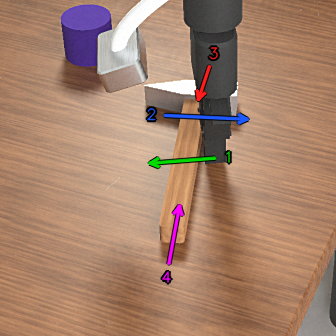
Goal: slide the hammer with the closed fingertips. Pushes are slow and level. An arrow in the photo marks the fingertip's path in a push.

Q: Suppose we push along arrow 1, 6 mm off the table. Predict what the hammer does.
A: It slides, and turns clockwise by about 30° (seen from above).
